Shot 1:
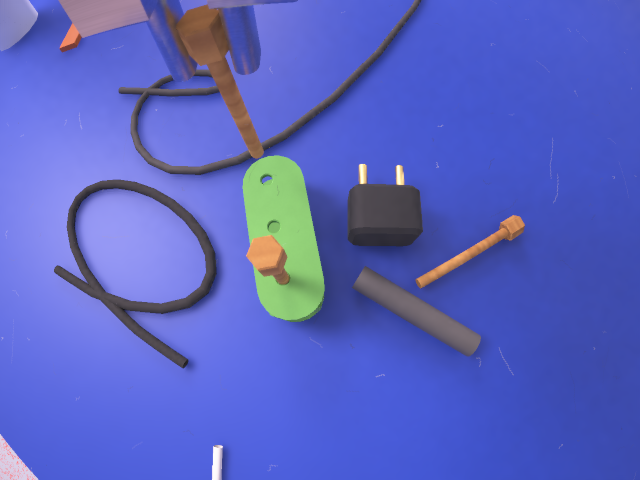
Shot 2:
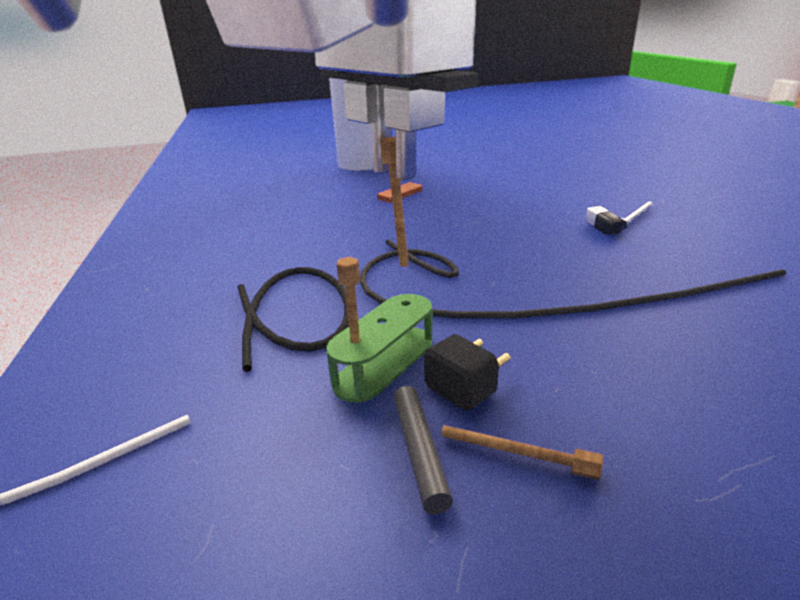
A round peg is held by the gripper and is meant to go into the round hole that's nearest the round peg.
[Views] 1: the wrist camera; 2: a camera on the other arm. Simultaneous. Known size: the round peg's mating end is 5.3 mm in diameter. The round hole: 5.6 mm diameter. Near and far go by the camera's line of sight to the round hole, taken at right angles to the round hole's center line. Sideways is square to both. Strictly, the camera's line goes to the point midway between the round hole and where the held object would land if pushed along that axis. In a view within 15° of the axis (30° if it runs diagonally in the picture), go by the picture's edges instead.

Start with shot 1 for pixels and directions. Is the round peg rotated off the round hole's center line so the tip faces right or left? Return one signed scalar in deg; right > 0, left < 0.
3
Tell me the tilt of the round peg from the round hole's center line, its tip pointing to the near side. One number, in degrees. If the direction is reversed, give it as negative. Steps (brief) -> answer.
If it were straight, the round peg would be seen about 32° from end-on
It's seen about 30° from end-on
Its upper end leans 32 - 30 = 2° to the near side, so its tip points to the far side
=> -2
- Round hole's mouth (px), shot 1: (266, 179)
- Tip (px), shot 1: (257, 152)
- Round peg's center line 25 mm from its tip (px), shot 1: (242, 119)
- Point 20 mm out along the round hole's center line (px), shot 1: (259, 158)
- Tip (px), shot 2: (404, 264)
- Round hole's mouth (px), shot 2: (405, 303)
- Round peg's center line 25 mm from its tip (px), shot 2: (399, 224)
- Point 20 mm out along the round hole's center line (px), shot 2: (404, 273)
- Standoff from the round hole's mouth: 25.3 mm
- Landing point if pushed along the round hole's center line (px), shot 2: (405, 303)
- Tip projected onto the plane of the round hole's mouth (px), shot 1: (266, 179)
